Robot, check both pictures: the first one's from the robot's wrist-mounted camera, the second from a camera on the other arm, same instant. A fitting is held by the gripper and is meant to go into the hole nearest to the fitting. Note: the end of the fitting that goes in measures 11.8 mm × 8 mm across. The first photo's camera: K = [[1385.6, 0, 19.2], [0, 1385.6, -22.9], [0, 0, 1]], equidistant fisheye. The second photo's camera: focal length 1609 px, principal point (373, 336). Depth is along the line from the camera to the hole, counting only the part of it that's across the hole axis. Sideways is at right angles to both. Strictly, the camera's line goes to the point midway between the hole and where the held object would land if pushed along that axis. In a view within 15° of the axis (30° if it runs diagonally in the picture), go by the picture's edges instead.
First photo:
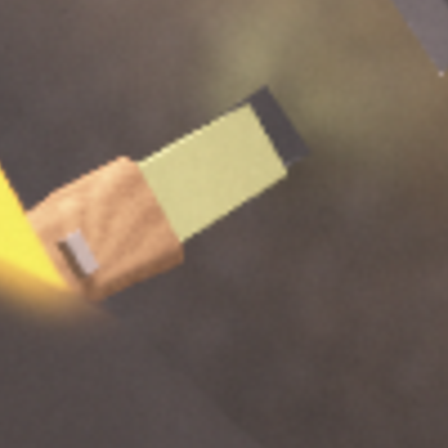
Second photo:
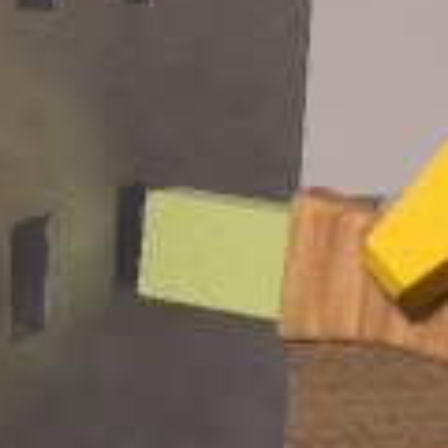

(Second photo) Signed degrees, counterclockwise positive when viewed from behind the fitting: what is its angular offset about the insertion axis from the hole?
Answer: -4

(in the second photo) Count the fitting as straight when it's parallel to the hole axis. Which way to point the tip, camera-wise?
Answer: Toward the camera.

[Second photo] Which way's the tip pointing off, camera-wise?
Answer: Away from the camera.

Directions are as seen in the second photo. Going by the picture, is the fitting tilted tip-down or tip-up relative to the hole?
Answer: tip-up

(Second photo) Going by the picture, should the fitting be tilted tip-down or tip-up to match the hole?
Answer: tip-down

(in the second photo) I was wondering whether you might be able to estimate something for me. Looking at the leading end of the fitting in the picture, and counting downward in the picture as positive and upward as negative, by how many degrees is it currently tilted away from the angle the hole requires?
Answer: -2°
